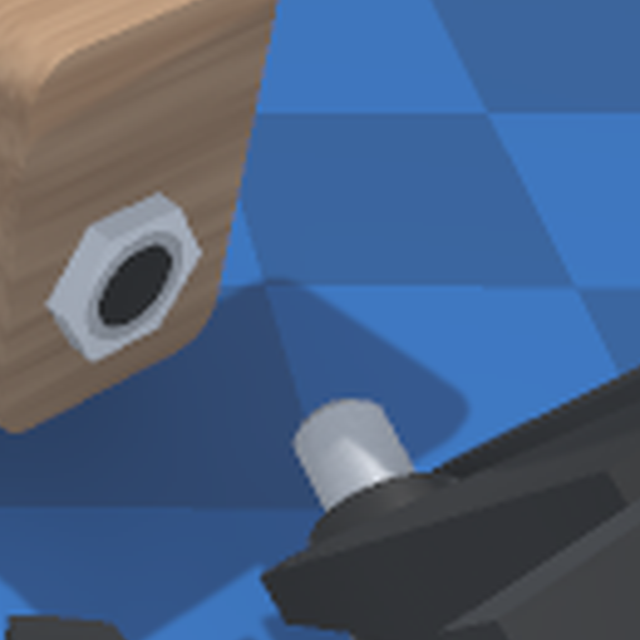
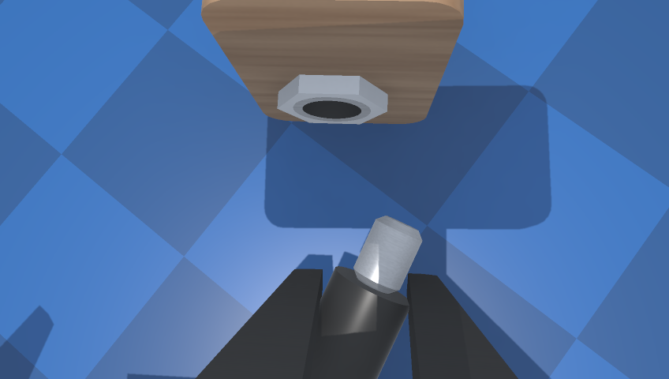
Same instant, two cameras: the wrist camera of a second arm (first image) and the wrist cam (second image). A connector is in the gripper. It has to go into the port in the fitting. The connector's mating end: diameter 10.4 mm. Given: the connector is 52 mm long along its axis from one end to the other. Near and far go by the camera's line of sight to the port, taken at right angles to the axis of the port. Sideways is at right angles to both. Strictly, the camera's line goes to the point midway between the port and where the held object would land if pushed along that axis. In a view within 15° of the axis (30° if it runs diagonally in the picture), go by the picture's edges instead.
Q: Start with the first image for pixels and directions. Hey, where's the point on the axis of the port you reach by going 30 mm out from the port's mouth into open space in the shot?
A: [342, 442]

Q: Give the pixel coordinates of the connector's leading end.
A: [333, 419]

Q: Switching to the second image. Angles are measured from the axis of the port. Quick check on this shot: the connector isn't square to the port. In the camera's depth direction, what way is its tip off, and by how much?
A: Toward the camera, 9°

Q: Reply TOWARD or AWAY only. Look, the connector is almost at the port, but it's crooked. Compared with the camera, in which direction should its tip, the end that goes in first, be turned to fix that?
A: AWAY

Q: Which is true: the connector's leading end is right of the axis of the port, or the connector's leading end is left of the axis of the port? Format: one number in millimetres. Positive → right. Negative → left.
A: 14.3

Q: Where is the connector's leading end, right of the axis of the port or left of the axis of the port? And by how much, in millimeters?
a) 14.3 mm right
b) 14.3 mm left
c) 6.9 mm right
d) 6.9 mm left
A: a

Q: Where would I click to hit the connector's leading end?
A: [402, 223]

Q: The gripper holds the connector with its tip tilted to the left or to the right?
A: The tip is tilted to the right.

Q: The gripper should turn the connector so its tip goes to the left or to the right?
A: So the tip goes to the left.

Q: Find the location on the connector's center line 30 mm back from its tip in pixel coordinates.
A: [340, 355]

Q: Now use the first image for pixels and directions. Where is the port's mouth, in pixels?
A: [135, 286]

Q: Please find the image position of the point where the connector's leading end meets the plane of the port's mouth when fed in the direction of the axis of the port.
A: [209, 327]

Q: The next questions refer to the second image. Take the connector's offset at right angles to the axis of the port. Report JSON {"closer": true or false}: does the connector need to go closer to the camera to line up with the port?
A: {"closer": true}

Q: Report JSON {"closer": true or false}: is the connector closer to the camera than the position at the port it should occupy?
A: {"closer": false}

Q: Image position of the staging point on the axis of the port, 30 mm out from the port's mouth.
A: [324, 274]

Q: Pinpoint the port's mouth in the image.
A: [331, 110]

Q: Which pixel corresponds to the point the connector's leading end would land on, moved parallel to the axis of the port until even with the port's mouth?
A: [404, 131]

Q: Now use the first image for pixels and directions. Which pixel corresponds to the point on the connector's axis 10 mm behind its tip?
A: [370, 490]
